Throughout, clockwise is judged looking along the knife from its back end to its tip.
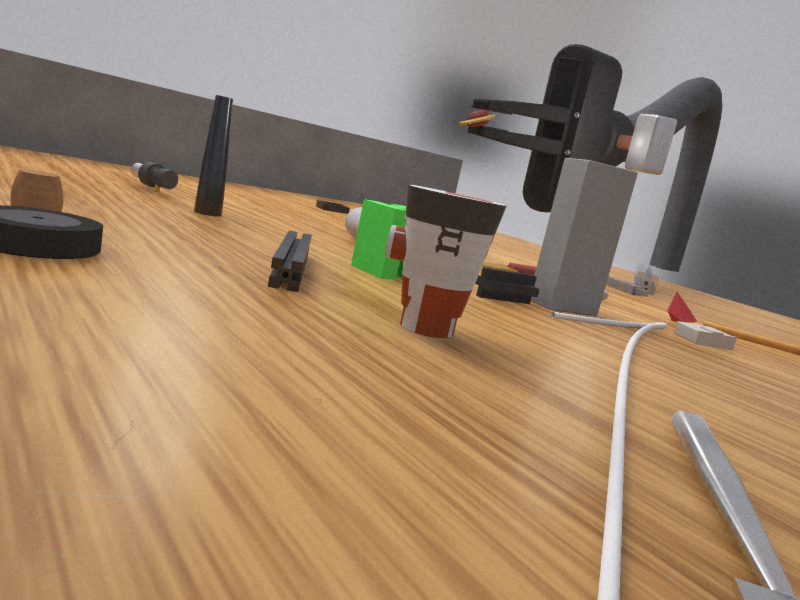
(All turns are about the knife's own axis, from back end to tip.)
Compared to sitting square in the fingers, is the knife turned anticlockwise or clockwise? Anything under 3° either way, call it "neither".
clockwise
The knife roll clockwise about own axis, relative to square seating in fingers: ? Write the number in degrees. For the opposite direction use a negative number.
22
